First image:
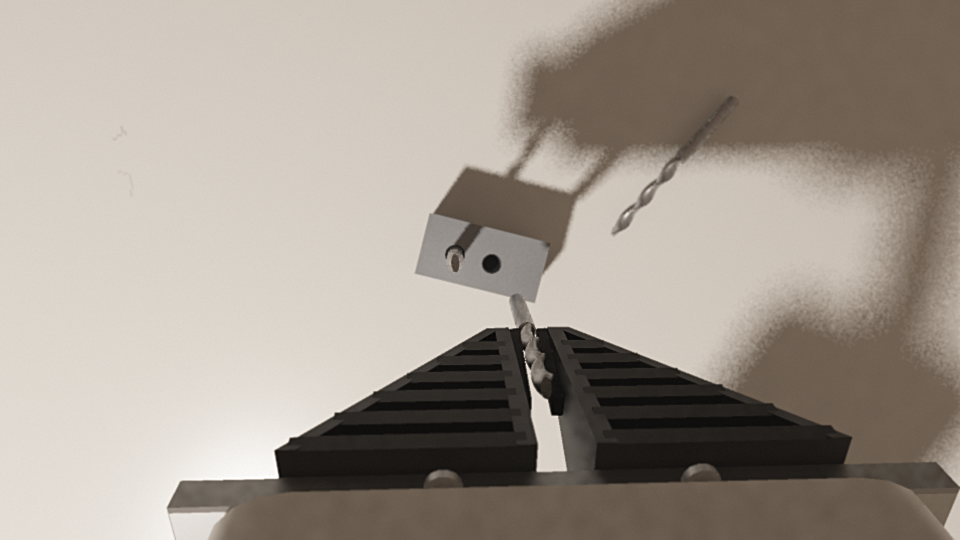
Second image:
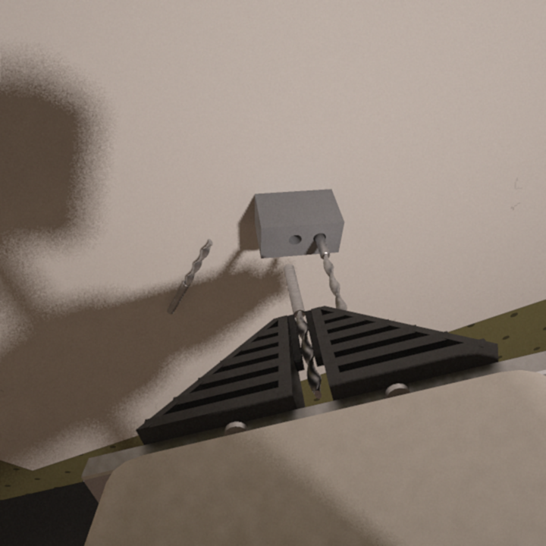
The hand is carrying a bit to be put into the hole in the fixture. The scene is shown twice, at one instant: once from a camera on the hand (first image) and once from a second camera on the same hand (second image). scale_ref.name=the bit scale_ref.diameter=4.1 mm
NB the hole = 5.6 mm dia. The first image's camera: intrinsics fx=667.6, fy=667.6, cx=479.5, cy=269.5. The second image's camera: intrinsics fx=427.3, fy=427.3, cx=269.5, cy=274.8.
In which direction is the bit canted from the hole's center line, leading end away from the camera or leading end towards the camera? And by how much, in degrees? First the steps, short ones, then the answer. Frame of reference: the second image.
If it were straight, the bit would be seen about 47° from end-on
It's seen about 39° from end-on
Its tail end leans 47 - 39 = 8° towards the camera, so its leading end points away from the camera
=> 8 deg away
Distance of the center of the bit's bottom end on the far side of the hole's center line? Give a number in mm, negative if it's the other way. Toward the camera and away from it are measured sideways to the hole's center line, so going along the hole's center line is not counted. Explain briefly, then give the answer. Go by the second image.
Leading end at [288, 267], hole at [295, 239]
Gap along the axis ≈ 22.1 mm
Pushed straight in, it lands at [279, 229]
Its miss has a component of 14.0 px towards the camera
Scale that way ≈ 1.74 px/mm
Offset = 14.0 / 1.74 = 8.0 mm
=> -8.0
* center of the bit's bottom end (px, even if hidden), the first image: [516, 301]
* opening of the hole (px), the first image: [491, 263]
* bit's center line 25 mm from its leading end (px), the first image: [526, 330]
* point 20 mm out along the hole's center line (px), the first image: [496, 268]
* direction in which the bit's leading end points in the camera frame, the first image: [-0.03, -0.21, 0.98]
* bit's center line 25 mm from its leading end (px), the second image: [299, 313]
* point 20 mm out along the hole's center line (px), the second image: [304, 273]
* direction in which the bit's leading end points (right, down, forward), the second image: [-0.11, -0.63, 0.77]
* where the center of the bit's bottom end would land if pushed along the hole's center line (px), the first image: [509, 292]
